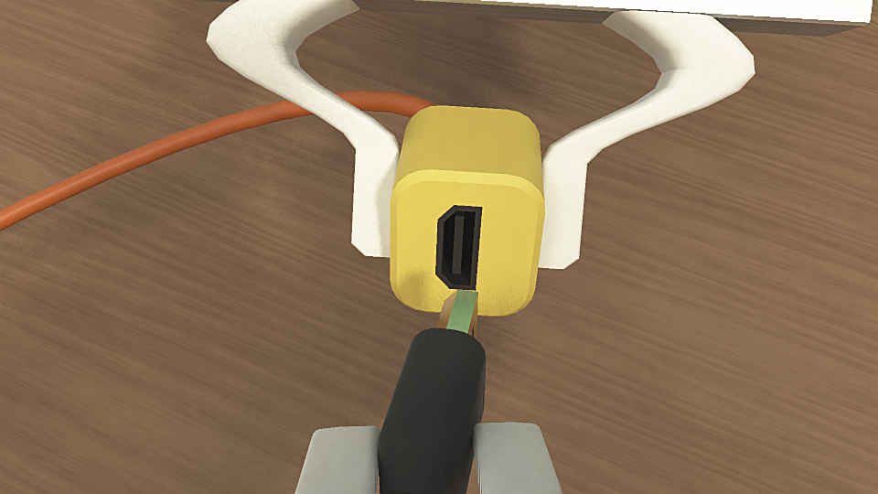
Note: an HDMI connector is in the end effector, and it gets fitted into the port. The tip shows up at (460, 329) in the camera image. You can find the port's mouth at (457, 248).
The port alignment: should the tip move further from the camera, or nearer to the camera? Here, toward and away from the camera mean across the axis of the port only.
Further
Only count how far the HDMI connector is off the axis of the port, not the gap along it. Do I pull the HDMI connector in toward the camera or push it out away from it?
Push it out away from the camera, 1.4 mm.
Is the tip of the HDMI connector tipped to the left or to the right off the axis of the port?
Right
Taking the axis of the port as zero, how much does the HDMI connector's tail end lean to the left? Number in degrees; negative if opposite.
8
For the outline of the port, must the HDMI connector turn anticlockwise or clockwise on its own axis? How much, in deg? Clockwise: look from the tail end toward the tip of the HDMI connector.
2° clockwise
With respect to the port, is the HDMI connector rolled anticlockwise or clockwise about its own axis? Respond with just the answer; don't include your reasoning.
Anticlockwise
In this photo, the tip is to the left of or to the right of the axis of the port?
Right
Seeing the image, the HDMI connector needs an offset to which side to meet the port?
The left
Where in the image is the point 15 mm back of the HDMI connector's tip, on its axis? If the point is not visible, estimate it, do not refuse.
(439, 409)
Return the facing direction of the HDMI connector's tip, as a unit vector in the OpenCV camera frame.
[0.20, -0.56, 0.81]
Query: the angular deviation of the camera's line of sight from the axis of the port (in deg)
35
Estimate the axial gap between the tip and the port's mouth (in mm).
20.8
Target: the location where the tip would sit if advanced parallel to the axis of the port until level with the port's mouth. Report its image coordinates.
(466, 242)
